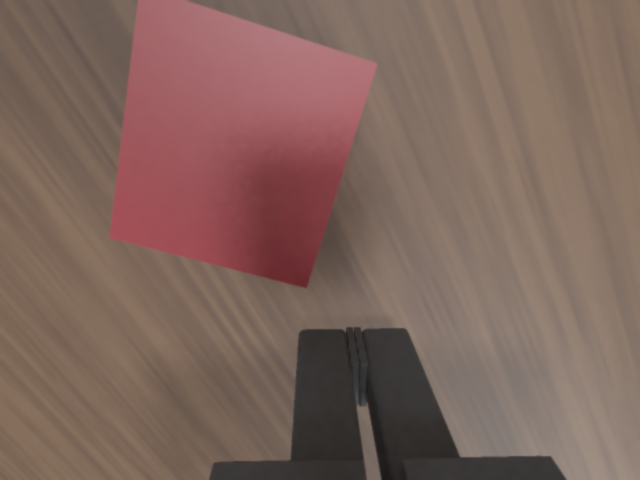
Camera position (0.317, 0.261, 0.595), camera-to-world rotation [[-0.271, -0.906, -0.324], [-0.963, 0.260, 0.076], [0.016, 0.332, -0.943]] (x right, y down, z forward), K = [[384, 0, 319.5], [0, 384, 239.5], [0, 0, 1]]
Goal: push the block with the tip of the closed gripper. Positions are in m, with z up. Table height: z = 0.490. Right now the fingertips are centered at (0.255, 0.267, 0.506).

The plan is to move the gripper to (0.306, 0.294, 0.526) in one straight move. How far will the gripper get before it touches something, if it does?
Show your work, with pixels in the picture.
Path of the gripper's tip: (352, 345) to (157, 220)
Height above the table: 0.016 m to 0.036 m
After 0.030 m, a finger hits the block at (307, 274).
Answer: About 0.030 m
